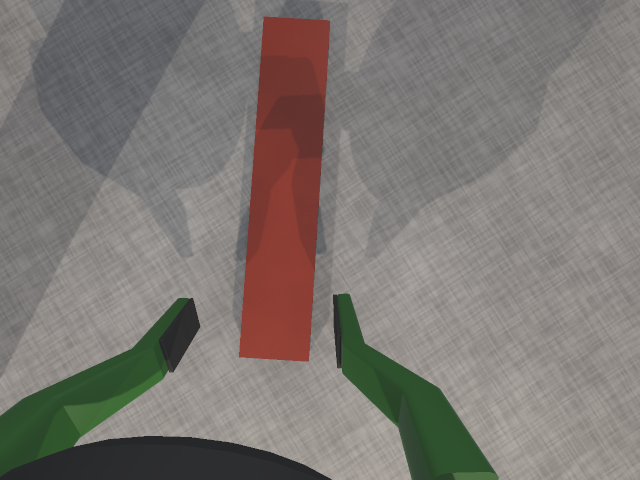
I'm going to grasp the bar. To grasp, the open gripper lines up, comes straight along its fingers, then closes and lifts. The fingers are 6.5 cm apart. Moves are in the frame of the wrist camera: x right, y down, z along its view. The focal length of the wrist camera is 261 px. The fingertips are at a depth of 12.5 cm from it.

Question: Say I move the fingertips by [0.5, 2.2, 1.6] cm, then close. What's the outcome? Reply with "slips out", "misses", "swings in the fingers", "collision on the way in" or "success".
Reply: success

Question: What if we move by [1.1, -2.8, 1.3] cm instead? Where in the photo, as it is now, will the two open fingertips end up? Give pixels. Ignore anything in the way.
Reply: [229, 252] and [352, 249]

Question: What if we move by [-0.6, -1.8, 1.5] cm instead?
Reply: [198, 270] and [320, 267]
